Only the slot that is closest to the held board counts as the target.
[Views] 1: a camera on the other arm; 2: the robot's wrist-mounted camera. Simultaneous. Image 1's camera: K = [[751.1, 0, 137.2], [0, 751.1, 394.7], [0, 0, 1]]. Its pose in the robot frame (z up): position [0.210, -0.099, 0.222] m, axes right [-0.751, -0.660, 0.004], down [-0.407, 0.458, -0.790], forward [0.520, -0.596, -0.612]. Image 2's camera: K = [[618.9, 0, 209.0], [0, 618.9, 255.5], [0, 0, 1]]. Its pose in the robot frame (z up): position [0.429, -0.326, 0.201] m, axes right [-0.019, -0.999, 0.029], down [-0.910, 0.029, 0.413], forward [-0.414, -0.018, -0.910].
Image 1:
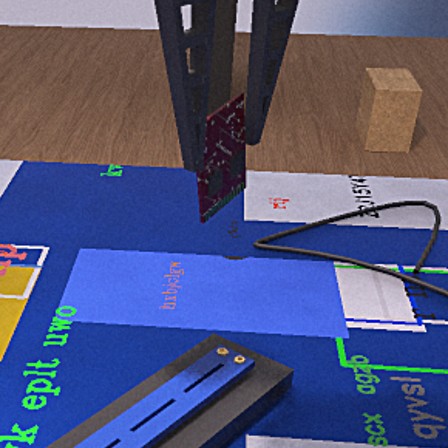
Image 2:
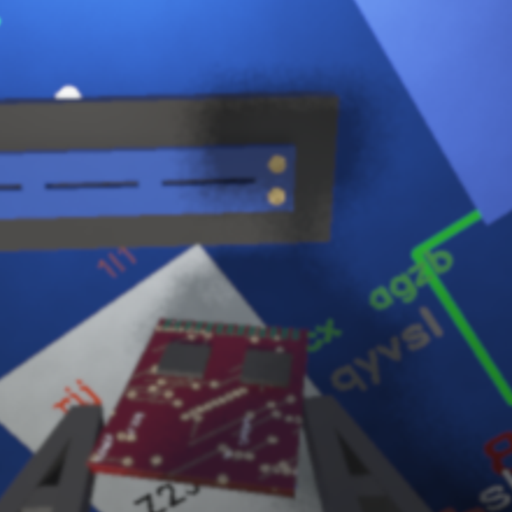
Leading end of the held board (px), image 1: (224, 204)
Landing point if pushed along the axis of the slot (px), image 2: (216, 187)
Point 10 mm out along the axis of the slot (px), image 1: (205, 359)
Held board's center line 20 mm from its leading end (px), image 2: (214, 391)
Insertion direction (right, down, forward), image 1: [0.00, 0.79, 0.61]
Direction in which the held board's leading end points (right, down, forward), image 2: [0.19, -0.42, 0.89]
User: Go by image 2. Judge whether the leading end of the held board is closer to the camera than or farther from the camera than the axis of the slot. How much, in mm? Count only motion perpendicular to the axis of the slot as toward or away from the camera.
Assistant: 2.0 mm farther
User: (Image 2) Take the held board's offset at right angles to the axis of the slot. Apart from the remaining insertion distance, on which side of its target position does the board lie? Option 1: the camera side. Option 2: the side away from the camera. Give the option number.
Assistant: 2
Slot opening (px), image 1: (204, 377)
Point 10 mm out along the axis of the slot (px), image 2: (209, 192)
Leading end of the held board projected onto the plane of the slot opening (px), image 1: (210, 376)
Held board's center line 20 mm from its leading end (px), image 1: (221, 159)
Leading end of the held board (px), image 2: (233, 326)
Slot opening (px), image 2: (208, 182)
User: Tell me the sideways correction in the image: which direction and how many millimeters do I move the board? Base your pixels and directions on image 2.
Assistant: Left, 2.1 mm
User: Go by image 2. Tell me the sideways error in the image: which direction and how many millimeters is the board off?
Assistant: Right, 2.1 mm
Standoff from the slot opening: 83.8 mm
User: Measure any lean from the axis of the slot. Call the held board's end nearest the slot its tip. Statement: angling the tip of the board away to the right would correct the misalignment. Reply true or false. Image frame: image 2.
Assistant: false
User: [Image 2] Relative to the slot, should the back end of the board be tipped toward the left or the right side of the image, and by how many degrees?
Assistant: Toward the right side, 12.4 degrees
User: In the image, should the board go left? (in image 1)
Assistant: Yes
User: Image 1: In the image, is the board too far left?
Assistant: No
